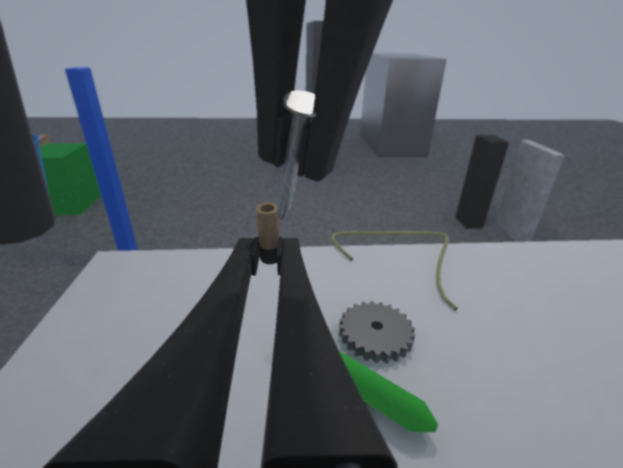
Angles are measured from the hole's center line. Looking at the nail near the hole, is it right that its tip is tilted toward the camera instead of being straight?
No
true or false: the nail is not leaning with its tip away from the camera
false
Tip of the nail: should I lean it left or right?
Right.
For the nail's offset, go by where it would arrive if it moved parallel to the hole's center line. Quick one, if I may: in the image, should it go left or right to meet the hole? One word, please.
left
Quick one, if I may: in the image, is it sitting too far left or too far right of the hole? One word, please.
right
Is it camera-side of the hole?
Yes.
